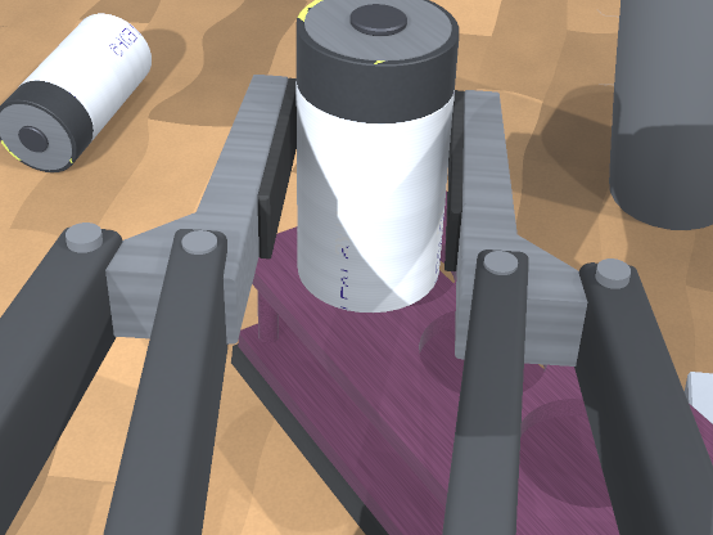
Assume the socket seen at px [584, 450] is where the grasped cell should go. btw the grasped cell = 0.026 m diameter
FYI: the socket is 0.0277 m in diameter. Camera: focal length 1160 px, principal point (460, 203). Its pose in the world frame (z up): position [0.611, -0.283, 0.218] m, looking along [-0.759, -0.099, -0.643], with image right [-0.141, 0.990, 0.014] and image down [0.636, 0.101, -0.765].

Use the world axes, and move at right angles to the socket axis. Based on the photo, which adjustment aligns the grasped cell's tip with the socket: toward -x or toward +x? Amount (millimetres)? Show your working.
Move to the right ≈ 45.4 mm, along [-0.03, 1.00, -0.07]
Move away from the viewer ≈ -5.7 mm, along [-1.00, -0.03, -0.06]
x: 45.4 × -0.03 + -5.7 × -1.0 = 4.3 mm
Answer: +x, 4.3 mm
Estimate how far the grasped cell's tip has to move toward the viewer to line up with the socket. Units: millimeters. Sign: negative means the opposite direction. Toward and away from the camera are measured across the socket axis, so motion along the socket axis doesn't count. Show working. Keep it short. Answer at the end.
Leading end at (368, 267), socket at (584, 450)
Gap along the axis ≈ 34.2 mm
Pushed straight in, it lands at (361, 396)
Its miss has a component of 21.5 px away from the viewer
Scale that way ≈ 3.75 px/mm
Offset = 21.5 / 3.75 = 5.7 mm
Answer: +5.7
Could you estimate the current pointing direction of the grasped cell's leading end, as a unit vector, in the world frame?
[0.08, -0.05, -1.00]
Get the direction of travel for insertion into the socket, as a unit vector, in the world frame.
[0.07, -0.07, -1.00]
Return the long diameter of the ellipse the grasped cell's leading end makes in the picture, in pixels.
141 px
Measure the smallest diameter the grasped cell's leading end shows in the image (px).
89 px
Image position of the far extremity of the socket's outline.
(585, 399)
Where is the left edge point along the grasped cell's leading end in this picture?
(299, 258)
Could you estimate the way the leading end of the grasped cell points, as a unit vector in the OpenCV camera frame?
[-0.08, 0.81, 0.59]
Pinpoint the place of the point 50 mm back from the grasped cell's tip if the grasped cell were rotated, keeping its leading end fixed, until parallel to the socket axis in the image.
(381, 26)
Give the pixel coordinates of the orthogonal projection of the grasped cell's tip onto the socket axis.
(613, 322)
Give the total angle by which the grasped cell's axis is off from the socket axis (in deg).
1°
